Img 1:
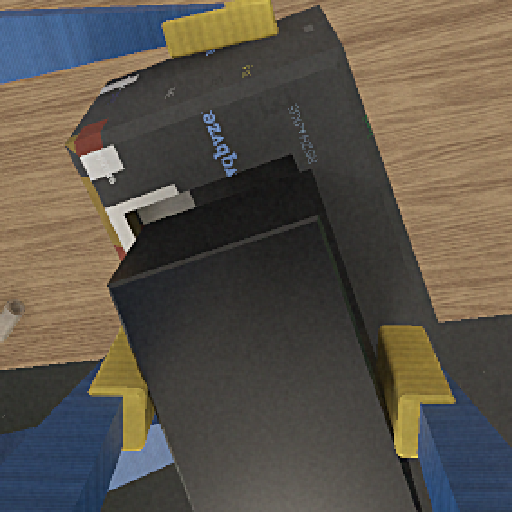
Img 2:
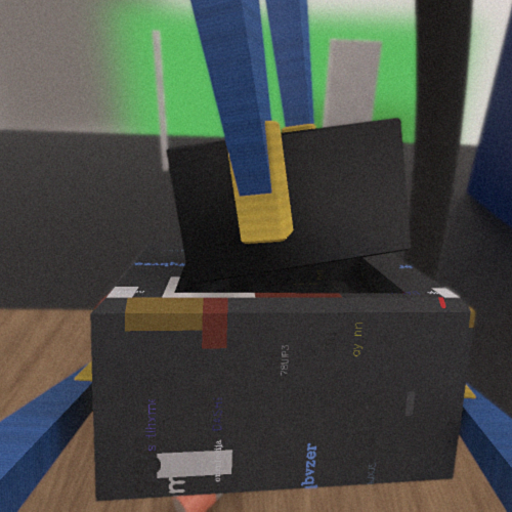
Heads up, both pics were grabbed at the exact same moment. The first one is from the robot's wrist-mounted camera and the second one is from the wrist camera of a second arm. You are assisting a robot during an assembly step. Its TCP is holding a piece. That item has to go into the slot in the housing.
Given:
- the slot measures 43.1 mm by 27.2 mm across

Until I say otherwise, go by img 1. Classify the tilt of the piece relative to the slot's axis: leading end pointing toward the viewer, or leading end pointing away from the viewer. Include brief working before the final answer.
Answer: Leading end at (273, 321)
20 mm back along its center line: (271, 389)
If it were straight, that would be at (279, 413)
The difference has a component of 22.7 px toward the viewer
At about 6.53 px/mm, that's 22.7 / 6.53 = 3.5 mm
Its back end leans asin(3.5 / 20) = 10° that way, so its leading end points away from the viewer
So: away
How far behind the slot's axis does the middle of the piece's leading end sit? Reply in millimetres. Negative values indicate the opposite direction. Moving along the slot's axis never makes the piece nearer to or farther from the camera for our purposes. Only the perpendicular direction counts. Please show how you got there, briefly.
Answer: Img 1: leading end at (273, 321), slot at (257, 299)
Img 2: leading end at (293, 250), slot at (284, 271)
Let g be the gap along the axis, d the offset away from img 1's camera, and s the offset to the right in img 1
s ≈ 2.4 mm
In img 1 it looks 3.4 mm out along the axis: 0.54 g + 0.84 d - 0.02 s = 3.4
In img 2 it looks 4.6 mm out along the axis: 0.96 g - 0.05 d + 0.29 s = 4.6
Solving: g = 4.1 mm, d = 1.4 mm
So: 1.4
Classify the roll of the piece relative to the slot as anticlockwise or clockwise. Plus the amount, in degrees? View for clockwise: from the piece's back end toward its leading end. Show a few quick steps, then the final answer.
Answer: Across its leading end, its midline runs from (195, 346) to (351, 295)
Matched to the slot, that would run from (196, 348) to (351, 293)
So it's rolled about 1° clockwise
So: clockwise, 1°
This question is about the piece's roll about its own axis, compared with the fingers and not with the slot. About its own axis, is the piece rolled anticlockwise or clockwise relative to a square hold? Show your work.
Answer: Across its leading end, its midline runs from (195, 346) to (351, 295)
Square in the fingers, that would run from (190, 319) to (355, 323)
So it's rolled about 21° anticlockwise
So: anticlockwise
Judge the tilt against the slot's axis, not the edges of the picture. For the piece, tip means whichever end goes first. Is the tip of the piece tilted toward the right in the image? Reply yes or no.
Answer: yes
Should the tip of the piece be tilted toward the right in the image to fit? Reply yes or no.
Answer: no
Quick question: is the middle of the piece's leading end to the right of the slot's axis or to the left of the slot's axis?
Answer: right
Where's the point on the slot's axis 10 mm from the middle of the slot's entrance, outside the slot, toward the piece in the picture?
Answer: (258, 337)
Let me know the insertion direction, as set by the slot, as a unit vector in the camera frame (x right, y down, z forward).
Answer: [-0.07, -0.28, 0.96]
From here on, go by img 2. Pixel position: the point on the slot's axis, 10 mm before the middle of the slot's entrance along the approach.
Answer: (286, 225)
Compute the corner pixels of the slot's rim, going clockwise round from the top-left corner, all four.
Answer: (188, 253), (360, 255), (406, 293), (174, 292)
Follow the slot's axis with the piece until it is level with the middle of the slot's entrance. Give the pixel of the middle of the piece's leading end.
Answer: (292, 268)
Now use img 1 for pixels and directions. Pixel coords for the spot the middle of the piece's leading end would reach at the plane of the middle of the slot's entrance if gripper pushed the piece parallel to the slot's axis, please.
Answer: (272, 306)
